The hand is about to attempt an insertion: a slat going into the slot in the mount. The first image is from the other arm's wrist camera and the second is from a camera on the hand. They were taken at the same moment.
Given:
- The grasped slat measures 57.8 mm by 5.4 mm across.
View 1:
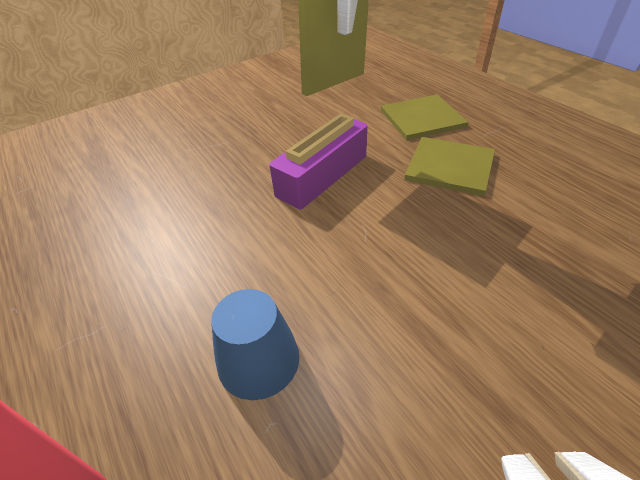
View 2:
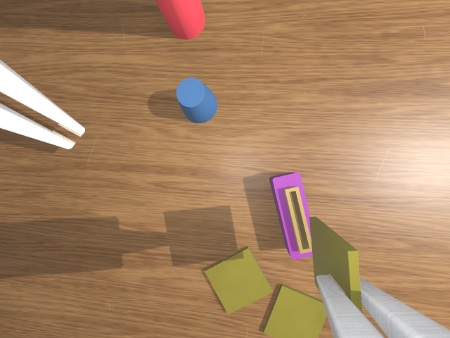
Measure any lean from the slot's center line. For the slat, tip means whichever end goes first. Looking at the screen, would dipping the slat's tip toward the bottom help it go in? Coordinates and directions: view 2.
Yes
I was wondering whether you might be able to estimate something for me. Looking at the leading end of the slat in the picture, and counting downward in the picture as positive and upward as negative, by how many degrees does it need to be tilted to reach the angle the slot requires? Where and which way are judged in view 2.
+4°
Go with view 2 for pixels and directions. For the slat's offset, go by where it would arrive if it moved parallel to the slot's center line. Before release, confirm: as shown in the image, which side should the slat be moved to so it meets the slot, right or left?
Left
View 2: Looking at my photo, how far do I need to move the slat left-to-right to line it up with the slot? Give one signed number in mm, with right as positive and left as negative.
-5 mm
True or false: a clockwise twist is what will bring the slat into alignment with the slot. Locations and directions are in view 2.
False
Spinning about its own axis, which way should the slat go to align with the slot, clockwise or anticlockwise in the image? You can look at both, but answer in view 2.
It should go anticlockwise.
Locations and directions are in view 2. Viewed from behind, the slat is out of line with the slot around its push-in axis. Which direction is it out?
Clockwise
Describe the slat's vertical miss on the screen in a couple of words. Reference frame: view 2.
Too far down
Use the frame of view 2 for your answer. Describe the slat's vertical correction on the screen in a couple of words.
Move it up
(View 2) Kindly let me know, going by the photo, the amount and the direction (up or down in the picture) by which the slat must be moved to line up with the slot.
Up, 17 mm
